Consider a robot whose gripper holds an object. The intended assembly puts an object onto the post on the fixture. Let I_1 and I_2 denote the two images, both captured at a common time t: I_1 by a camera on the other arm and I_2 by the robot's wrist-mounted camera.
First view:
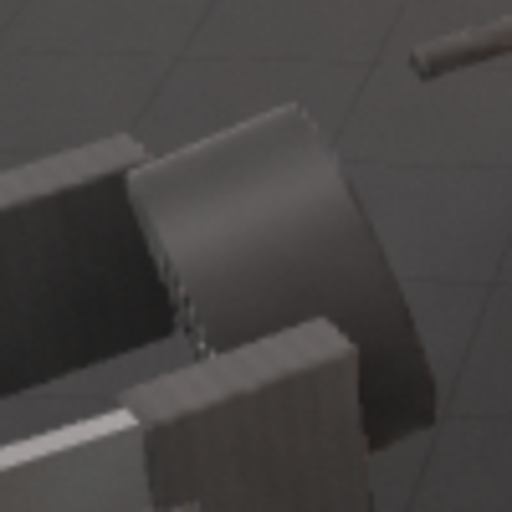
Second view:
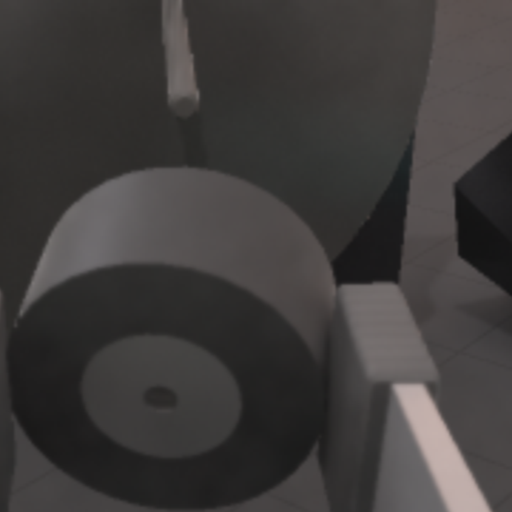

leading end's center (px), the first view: [366, 262]
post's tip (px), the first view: [415, 65]
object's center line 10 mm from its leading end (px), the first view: [277, 302]
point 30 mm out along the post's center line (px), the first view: [143, 155]
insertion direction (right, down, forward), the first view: [0.81, -0.30, 0.50]
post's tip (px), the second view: [184, 107]
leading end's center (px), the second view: [185, 297]
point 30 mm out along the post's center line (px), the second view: [195, 197]
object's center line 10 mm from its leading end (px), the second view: [172, 349]
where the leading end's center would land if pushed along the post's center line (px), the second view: [183, 272]
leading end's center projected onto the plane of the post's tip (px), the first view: [430, 238]
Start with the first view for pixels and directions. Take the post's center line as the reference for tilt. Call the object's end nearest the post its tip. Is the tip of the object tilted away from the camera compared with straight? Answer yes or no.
no
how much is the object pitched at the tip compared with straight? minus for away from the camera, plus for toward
+16°
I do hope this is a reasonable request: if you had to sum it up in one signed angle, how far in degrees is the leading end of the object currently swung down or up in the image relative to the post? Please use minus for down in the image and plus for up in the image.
+4°
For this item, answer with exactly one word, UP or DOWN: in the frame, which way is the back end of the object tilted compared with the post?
DOWN
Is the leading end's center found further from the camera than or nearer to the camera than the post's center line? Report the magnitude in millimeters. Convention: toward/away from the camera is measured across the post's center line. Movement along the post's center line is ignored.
11.1 mm further
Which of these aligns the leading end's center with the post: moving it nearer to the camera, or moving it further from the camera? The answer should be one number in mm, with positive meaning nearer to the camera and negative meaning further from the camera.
11.1
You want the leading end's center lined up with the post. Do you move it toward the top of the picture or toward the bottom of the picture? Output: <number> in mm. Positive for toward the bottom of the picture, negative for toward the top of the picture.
-17.3
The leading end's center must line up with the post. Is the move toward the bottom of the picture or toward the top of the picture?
up
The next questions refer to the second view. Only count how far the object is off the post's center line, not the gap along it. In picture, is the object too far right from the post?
No
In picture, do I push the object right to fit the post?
Yes
